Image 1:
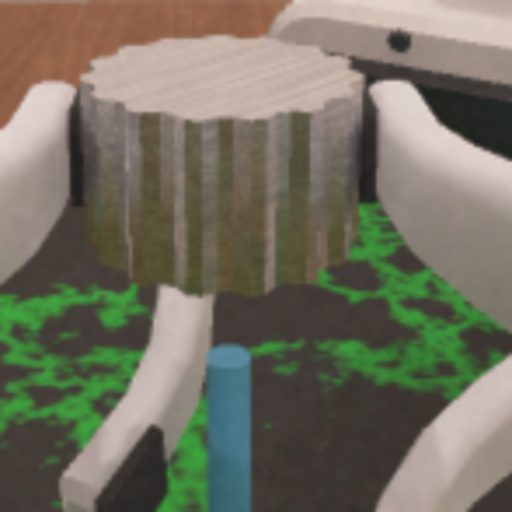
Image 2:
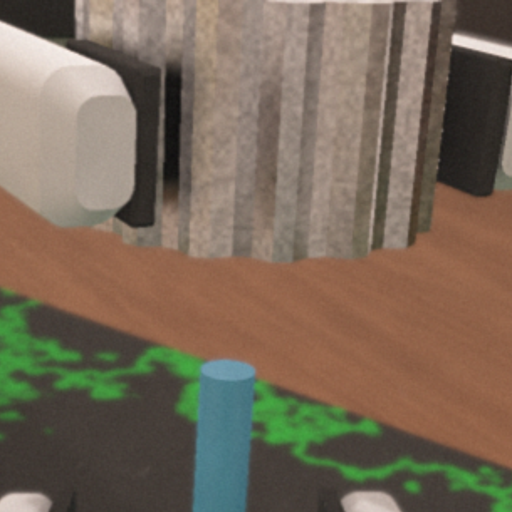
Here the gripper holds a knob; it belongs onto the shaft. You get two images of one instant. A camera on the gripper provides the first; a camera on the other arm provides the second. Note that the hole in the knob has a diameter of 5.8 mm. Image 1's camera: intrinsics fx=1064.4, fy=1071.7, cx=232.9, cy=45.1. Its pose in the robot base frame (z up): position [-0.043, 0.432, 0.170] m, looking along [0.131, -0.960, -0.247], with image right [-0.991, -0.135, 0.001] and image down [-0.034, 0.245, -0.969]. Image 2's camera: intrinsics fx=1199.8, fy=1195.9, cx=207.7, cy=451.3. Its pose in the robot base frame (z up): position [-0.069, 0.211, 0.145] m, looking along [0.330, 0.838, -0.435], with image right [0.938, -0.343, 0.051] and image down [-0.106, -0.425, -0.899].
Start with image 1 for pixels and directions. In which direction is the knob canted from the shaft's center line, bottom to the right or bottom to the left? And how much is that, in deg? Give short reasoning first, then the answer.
Bottom at (221, 230)
10 mm back along its center line: (221, 152)
If it were straight, that would be at (221, 151)
The difference has a component of 0.3 px to the right
At about 8.41 px/mm, that's 0.3 / 8.41 = 0.0 mm
Its top leans asin(0.0 / 10) = 0° that way
=> 0°

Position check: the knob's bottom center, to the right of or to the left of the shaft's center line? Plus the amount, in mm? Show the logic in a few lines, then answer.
Bottom at (221, 230), shaft at (228, 356)
Gap along the axis ≈ 16.1 mm
Pushed straight on, it lands at (221, 350)
Its miss has a component of 6.7 px to the left
Scale that way ≈ 8.04 px/mm
Offset = 6.7 / 8.04 = 0.8 mm
=> left, 0.8 mm

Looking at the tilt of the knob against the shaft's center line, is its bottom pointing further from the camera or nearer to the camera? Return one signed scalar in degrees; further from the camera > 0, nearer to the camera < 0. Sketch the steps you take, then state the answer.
Bottom at (221, 230)
10 mm back along its center line: (221, 152)
If it were straight, that would be at (221, 151)
The difference has a component of 0.8 px nearer to the camera
At about 2.91 px/mm, that's 0.8 / 2.91 = 0.3 mm
Its top leans asin(0.3 / 10) = 2° that way, so its bottom points further from the camera
=> +2

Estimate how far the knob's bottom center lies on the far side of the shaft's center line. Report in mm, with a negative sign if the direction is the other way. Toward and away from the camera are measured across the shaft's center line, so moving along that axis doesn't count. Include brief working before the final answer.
Image 1: bottom at (221, 230), shaft at (228, 356)
Image 2: bottom at (253, 214), shaft at (228, 370)
Let g be the gap along the axis, d the offset away from image 1's camera, and s the offset to the right in image 1
s ≈ -0.8 mm
In image 1 it looks 14.7 mm out along the axis: 0.86 g + 0.51 d = 14.7
In image 2 it looks 14.6 mm out along the axis: 0.93 g - 0.32 d - 0.19 s = 14.6
Solving: g = 16.1 mm, d = 1.7 mm
=> +1.7

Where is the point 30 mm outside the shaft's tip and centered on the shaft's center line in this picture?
(228, 124)

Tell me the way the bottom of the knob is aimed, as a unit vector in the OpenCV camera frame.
[0.00, 0.96, 0.27]

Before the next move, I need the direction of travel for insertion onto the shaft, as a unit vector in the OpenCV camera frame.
[0.00, 0.97, 0.25]

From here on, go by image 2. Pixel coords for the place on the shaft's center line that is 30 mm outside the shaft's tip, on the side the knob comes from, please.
(247, 58)

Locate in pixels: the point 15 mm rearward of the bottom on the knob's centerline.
(262, 46)

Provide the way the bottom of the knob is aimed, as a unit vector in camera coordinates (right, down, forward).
[-0.03, 0.91, 0.41]

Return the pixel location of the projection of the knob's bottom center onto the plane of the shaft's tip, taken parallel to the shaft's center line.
(242, 374)
